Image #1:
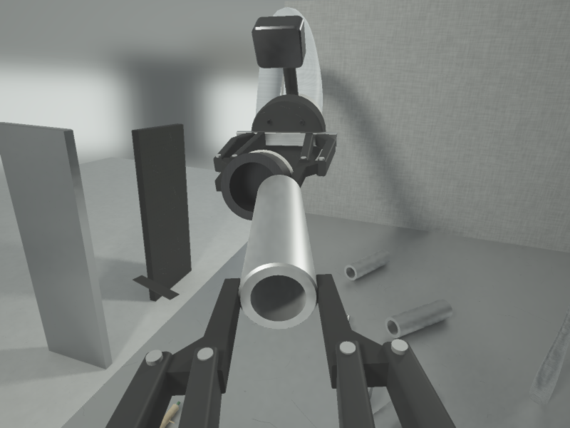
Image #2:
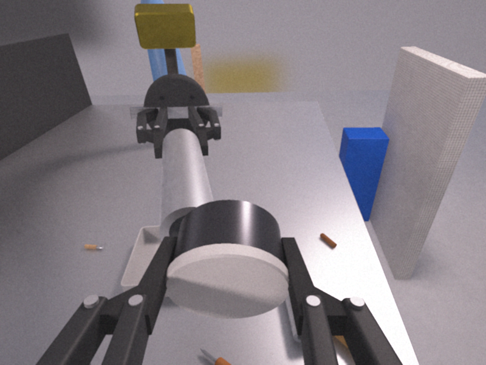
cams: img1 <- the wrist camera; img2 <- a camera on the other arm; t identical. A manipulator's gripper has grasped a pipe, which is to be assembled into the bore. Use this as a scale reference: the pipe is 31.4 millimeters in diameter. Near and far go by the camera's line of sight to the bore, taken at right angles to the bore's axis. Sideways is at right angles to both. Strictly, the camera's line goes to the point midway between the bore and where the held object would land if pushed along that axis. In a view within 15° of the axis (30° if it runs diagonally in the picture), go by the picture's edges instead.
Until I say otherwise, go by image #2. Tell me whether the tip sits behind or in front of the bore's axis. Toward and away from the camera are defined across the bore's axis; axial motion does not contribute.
Behind

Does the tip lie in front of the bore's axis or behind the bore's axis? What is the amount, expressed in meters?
0.0073 m behind

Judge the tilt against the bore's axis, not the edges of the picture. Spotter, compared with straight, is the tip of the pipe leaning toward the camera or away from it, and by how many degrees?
Toward the camera, 13°

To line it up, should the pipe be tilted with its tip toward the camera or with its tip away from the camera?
Tilt it 13° with its tip away from the camera.

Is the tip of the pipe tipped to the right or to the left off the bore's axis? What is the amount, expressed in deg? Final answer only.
11 deg right

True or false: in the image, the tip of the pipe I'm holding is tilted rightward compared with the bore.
True

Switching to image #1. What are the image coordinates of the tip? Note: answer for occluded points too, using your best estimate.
(279, 196)

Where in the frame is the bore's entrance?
(253, 187)

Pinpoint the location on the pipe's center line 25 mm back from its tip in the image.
(279, 209)

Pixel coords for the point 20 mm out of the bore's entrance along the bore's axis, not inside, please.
(244, 190)

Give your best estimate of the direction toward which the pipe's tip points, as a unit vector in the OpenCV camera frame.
[-0.01, -0.39, 0.92]

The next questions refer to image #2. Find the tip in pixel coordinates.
(190, 231)

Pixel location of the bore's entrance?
(230, 235)

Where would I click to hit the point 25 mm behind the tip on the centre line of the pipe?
(187, 204)

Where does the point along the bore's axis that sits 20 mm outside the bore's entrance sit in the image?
(231, 206)

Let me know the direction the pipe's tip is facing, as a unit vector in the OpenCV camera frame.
[0.22, 0.49, -0.84]

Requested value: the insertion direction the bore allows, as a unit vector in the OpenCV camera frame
[0.00, 0.66, -0.75]

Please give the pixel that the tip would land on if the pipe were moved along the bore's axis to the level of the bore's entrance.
(188, 240)

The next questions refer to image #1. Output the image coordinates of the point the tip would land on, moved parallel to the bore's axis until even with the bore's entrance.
(281, 195)
